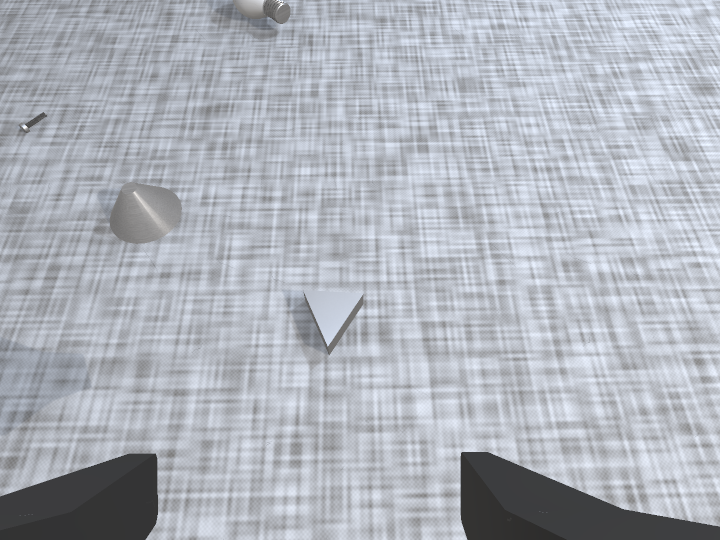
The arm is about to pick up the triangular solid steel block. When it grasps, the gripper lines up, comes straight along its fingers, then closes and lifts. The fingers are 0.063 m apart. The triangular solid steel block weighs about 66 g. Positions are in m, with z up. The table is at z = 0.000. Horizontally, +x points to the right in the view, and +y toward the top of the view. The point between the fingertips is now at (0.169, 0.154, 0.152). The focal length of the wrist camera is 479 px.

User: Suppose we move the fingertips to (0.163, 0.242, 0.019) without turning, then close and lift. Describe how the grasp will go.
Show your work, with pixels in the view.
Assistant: Open fingertips: (268, 331) and (385, 331)
Their height above the table: 0.019 m
Way in: clear.
Between the pads: nothing. They close 0.001 m short of it.
Answer: The fingers miss it, and close on air.

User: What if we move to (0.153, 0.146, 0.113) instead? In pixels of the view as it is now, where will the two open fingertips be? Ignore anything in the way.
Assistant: (144, 530) and (377, 529)
